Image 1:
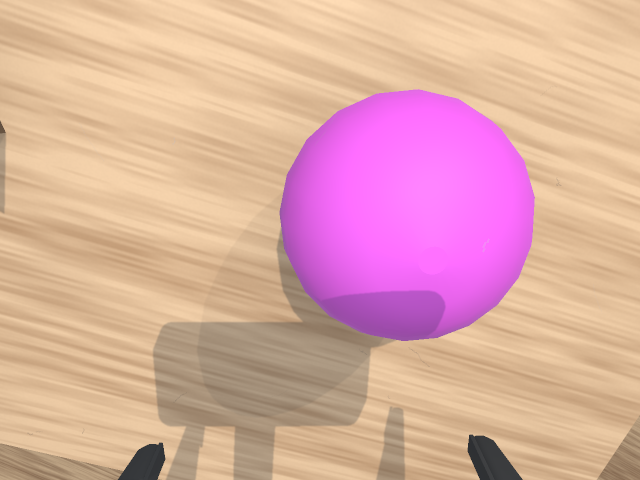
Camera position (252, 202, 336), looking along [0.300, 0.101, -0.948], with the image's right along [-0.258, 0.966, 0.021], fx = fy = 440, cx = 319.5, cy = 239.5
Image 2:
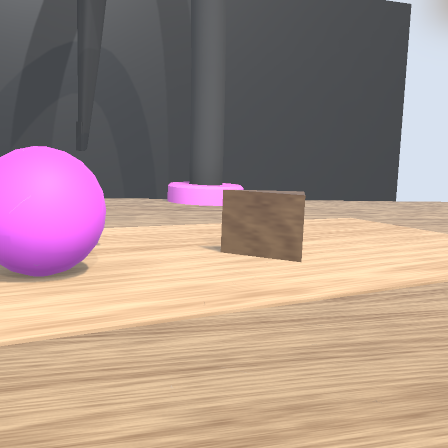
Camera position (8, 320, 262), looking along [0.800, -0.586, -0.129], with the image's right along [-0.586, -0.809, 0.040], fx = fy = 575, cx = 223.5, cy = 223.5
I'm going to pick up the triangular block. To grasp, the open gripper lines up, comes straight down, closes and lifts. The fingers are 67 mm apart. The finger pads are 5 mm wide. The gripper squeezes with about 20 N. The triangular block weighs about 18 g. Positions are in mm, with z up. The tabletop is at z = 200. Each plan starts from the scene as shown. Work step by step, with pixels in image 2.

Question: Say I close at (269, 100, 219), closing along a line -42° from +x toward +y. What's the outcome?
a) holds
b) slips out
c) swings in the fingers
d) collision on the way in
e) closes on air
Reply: Open fingertips: (260, 231) and (265, 217)
Their height above the table: 19 mm
Way in: clear.
The fingers overlap it by 19 mm from their tips.
Width at the pads: 17 mm
Once gripped, the pads press on it about 20° from head-on.
Weight: about 18 g
Center of mass: (275, 224), 7 mm horizontally from the middle of where it's gripped
The pads can hold that.
Answer: a

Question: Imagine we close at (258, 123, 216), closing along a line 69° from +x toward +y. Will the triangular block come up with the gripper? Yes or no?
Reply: Open fingertips: (184, 233) and (298, 233)
Their height above the table: 16 mm
Way in: a finger hits the triangular block at (300, 194).
Answer: No

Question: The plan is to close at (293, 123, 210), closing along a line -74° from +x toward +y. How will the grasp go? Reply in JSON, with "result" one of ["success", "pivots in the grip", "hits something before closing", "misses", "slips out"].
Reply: Open fingertips: (169, 240) and (240, 230)
Their height above the table: 10 mm
Way in: clear.
Between the pads: nothing. They close 6 mm to the side of it.
Answer: {"result": "misses"}

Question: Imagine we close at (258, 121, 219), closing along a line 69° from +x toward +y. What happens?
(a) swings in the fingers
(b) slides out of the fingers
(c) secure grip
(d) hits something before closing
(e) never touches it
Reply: Open fingertips: (187, 227) and (301, 228)
Their height above the table: 19 mm
Way in: a finger hits the triangular block at (303, 194).
Answer: d
